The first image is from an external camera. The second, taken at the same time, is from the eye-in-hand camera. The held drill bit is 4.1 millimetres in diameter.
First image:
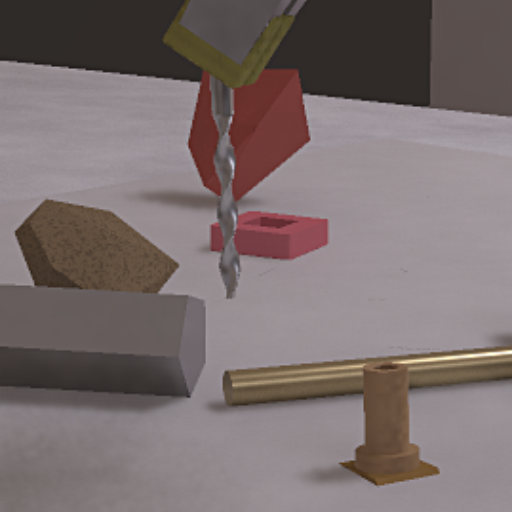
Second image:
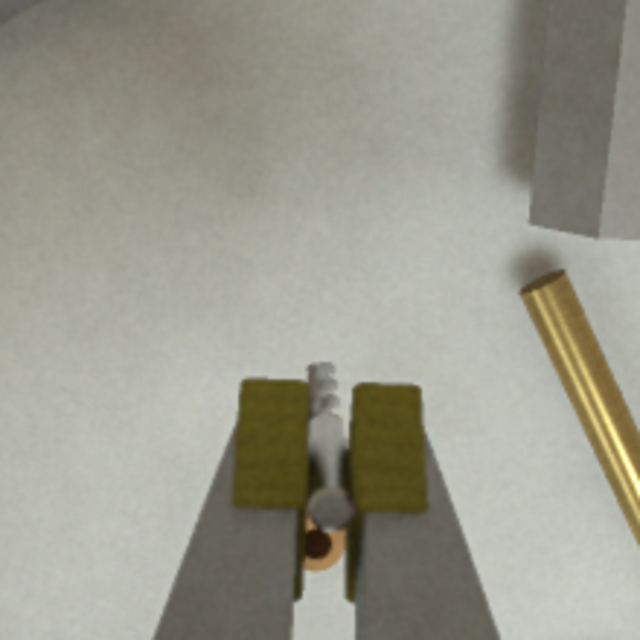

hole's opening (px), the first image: (385, 366)
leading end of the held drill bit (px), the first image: (231, 296)
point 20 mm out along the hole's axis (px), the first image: (382, 267)
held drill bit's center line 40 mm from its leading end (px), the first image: (221, 90)
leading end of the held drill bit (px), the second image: (321, 369)
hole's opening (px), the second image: (315, 544)
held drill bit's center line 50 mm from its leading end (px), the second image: (328, 467)
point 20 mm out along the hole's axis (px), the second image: (316, 591)
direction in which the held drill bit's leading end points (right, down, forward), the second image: [-0.06, -0.28, 0.96]
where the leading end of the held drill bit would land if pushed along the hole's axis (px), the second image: (319, 351)
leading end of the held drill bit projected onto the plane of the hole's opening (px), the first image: (234, 365)
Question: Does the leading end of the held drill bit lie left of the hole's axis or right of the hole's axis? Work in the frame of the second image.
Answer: right
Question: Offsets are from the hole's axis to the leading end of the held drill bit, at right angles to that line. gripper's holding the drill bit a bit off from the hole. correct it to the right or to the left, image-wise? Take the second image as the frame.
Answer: to the left
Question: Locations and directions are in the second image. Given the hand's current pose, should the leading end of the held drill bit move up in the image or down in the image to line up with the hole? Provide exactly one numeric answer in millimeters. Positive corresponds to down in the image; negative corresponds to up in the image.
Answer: 30.0
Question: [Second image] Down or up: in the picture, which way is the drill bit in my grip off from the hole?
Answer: up
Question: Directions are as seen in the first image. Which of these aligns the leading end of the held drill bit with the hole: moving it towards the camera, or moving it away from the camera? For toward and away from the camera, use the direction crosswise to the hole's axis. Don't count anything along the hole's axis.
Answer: towards
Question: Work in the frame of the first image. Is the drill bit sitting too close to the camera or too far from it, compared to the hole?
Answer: Too far
